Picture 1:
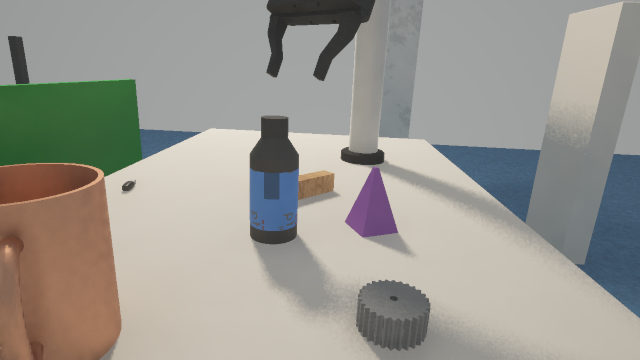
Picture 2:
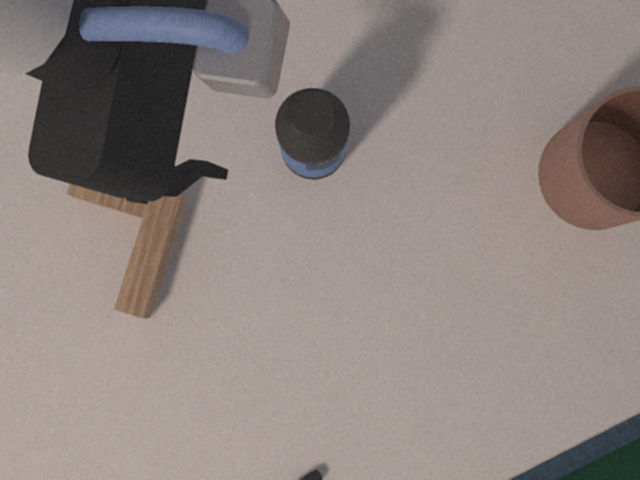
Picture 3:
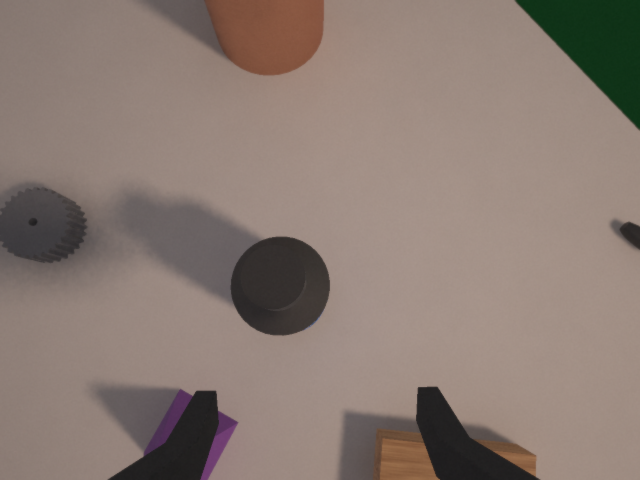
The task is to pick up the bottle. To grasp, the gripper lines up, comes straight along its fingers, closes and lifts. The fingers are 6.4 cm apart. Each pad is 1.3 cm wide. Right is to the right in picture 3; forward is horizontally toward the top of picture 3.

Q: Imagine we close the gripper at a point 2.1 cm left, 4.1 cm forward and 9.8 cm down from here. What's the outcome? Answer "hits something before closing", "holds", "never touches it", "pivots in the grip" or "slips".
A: holds
